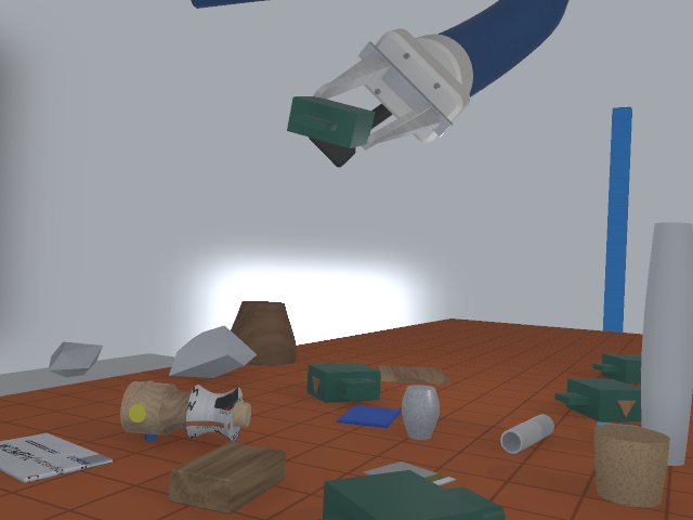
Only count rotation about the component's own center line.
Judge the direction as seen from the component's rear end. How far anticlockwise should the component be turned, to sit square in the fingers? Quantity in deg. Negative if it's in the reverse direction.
+30

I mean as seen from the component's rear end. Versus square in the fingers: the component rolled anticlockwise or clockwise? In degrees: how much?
30° clockwise
